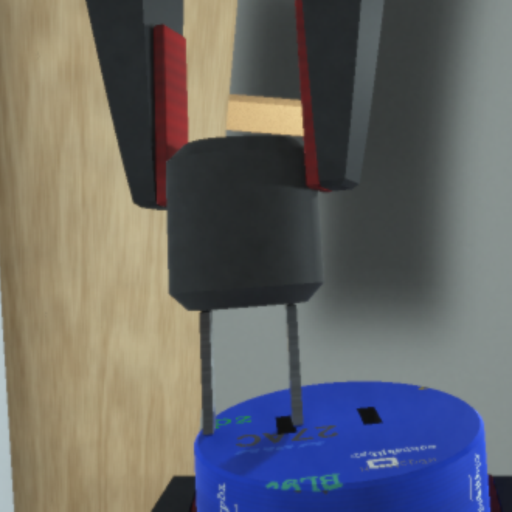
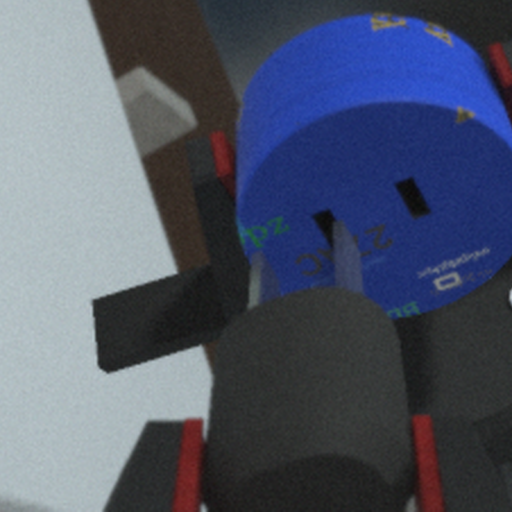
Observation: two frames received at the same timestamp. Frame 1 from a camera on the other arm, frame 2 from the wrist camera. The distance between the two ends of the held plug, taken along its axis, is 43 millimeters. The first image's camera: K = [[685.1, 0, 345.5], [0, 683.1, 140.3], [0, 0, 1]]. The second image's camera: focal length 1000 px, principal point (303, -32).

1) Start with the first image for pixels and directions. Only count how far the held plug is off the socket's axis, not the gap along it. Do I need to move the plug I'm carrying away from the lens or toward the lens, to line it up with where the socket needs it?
I need to move it away from the lens.
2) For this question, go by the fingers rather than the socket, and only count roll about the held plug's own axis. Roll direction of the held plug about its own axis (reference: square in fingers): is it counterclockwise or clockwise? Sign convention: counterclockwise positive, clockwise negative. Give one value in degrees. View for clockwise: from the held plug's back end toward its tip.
24
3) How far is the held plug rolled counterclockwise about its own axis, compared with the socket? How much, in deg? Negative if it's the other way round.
0
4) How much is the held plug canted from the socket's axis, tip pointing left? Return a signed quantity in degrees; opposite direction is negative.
0
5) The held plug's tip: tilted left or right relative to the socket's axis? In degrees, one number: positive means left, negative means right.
0
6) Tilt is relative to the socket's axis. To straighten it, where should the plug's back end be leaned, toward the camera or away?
It should be leaned toward the camera.
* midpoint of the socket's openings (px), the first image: (328, 419)
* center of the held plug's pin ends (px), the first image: (253, 427)
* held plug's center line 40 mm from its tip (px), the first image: (241, 160)
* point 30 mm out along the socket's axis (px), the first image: (316, 221)
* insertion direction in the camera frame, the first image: [0.06, 1.00, -0.06]
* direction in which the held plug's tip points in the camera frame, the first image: [0.07, 0.98, -0.20]
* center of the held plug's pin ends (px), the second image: (306, 251)
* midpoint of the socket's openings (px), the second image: (371, 214)
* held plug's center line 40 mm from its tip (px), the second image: (308, 488)
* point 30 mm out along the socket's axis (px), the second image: (402, 395)
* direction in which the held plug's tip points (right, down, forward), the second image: [0.00, -0.37, 0.93]
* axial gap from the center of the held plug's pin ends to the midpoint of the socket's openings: 0.6 mm
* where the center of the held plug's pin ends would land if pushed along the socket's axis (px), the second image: (305, 248)
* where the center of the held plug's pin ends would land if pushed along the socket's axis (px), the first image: (254, 431)
